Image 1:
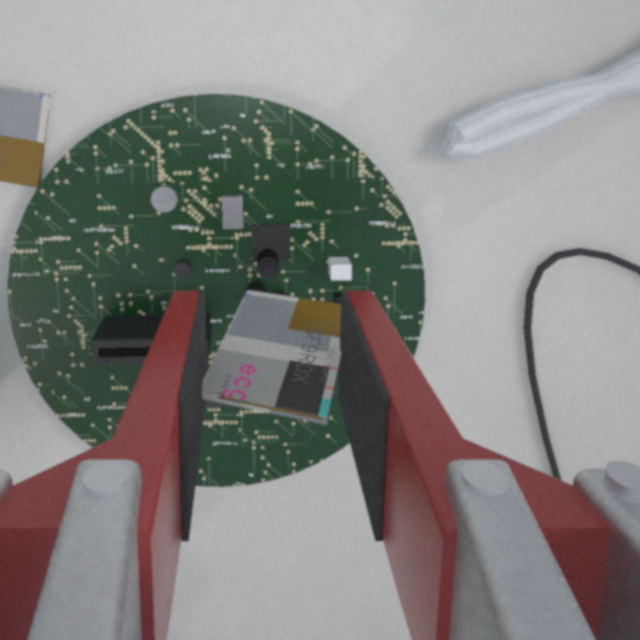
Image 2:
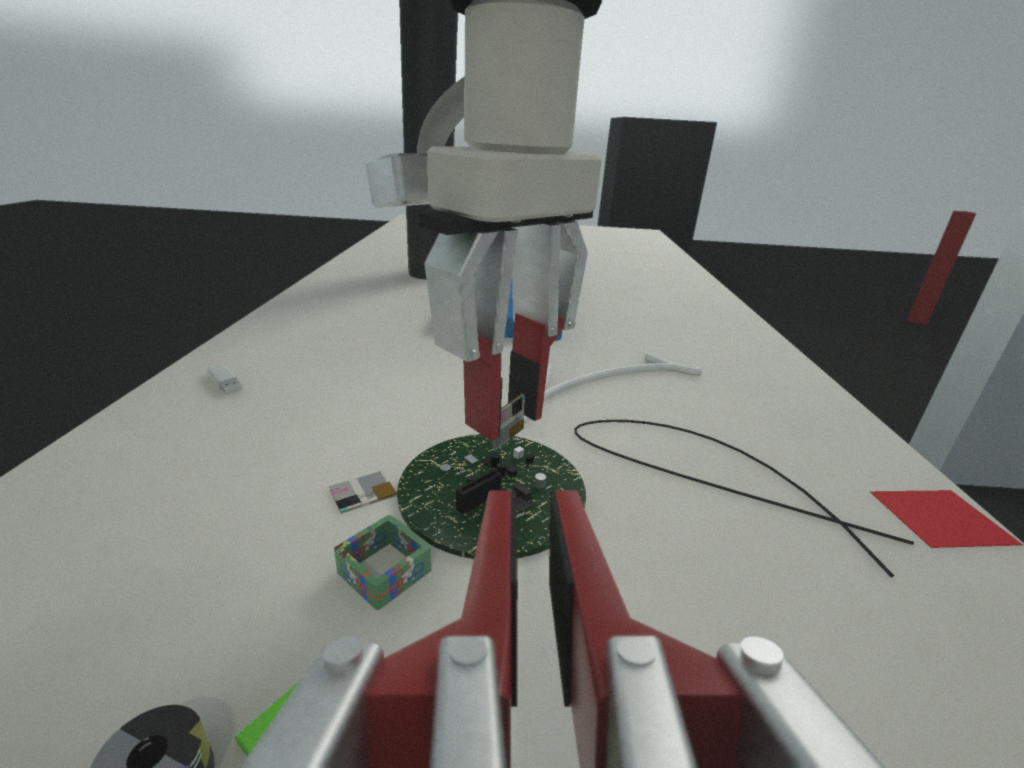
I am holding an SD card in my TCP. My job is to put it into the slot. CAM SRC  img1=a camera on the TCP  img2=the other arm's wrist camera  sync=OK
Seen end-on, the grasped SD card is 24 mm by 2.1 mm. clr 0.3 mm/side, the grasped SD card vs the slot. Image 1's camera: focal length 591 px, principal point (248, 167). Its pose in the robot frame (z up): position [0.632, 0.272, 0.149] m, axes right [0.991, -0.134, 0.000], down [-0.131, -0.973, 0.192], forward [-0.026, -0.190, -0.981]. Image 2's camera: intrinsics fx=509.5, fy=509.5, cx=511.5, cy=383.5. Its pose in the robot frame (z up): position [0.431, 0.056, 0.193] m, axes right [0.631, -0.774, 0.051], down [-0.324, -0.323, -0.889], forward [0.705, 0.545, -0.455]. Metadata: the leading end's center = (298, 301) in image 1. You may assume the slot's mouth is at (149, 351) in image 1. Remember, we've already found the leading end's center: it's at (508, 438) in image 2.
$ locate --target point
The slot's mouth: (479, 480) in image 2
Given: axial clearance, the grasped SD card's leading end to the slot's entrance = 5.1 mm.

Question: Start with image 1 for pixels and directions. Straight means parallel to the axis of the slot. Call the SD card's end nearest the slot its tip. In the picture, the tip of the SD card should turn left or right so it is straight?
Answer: left
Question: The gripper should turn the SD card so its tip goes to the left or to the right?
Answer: So the tip goes to the left.
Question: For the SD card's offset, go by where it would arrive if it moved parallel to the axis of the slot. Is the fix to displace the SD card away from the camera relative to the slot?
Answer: Yes
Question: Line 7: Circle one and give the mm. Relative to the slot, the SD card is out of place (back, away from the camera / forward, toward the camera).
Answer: Forward, toward the camera, 18.6 mm
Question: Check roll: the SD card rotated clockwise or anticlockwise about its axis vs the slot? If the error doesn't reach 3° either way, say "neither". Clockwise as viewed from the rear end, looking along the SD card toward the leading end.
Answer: neither
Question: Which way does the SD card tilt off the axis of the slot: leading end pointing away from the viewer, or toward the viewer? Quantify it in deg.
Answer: 15° toward
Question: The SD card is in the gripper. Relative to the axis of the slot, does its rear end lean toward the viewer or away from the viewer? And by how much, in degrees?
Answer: 15° away
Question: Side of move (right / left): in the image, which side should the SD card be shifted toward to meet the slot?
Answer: Left
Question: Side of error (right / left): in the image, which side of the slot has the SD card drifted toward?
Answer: Right
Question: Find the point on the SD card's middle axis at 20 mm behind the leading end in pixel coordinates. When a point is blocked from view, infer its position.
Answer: (276, 361)
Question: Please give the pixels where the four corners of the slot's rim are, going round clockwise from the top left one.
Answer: (98, 347), (200, 345), (200, 355), (98, 357)
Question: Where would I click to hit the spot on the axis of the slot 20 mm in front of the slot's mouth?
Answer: (133, 399)
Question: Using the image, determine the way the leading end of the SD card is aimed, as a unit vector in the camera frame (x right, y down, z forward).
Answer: [0.29, -0.40, 0.87]
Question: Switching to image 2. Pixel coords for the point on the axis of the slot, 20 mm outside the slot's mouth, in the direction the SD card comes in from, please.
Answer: (480, 450)
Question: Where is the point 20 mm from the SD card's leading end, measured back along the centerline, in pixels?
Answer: (507, 418)
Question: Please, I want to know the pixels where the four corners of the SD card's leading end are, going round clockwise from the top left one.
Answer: (492, 449), (521, 427), (523, 429), (494, 451)
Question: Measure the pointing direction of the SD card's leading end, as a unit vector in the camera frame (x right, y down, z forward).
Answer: [0.01, 0.67, 0.75]
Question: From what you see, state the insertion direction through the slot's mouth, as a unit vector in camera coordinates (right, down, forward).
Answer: [-0.05, 0.89, 0.45]
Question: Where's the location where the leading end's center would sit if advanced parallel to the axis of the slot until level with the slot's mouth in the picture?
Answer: (507, 445)
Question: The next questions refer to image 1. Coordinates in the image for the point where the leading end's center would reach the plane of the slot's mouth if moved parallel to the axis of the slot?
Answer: (296, 292)
